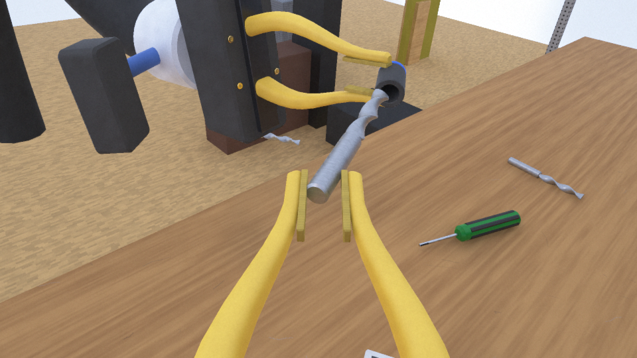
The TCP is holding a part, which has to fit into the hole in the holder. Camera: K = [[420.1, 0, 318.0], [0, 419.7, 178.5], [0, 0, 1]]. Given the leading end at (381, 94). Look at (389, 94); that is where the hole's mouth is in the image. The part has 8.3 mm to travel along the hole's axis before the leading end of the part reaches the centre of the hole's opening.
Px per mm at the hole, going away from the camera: 1.7
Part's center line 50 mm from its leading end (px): (353, 138)
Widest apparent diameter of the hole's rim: 20 px
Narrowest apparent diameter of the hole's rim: 18 px
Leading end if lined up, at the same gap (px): (388, 100)

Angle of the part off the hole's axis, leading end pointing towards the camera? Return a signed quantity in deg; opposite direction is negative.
-1
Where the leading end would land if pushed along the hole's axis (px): (382, 88)

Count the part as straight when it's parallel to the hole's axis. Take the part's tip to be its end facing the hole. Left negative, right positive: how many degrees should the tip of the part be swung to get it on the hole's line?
-10°

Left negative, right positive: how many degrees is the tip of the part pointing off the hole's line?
10°

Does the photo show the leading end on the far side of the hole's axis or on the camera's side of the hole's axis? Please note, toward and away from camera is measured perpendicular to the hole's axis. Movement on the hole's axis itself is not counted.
Camera's side

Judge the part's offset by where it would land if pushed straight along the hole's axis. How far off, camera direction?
3.0 mm too close to the camera.
